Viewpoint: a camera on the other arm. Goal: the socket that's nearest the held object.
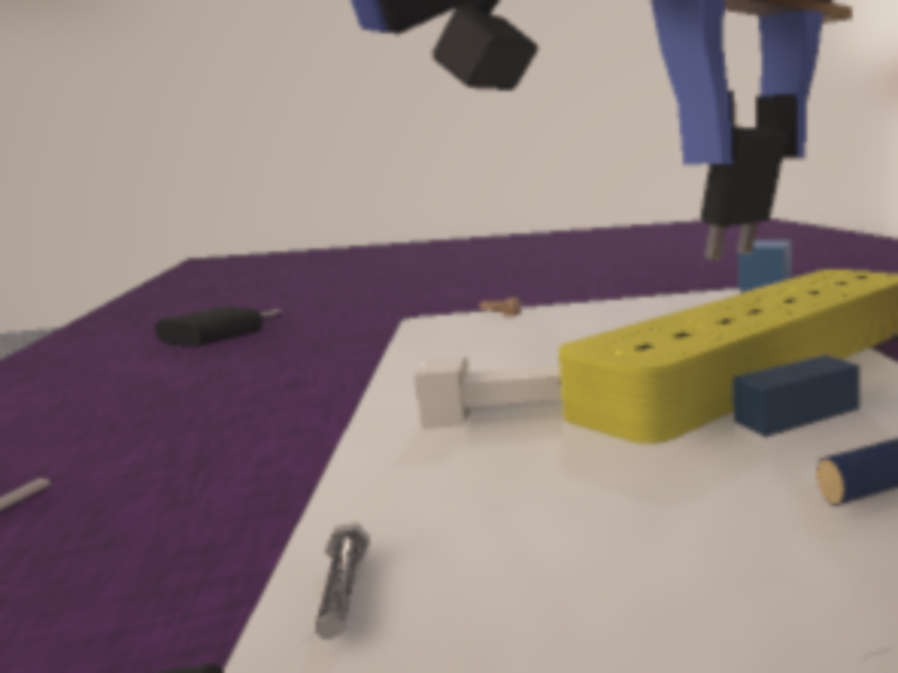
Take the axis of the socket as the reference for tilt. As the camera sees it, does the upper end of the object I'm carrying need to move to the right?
No

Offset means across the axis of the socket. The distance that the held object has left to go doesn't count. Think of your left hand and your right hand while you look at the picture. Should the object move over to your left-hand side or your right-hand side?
It should move over to the right-hand side.

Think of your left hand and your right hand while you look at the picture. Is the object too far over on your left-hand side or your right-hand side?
It's too far over on the left-hand side.

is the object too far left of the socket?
yes

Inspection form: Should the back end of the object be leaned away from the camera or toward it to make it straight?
The back end should be leaned 9° away from the camera.
